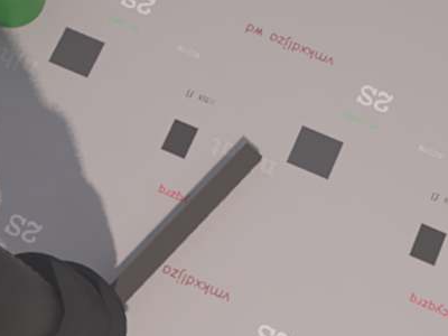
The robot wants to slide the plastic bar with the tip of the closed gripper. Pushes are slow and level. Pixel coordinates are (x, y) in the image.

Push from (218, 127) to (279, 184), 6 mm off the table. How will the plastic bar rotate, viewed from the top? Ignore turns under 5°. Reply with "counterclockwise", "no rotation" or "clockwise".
clockwise
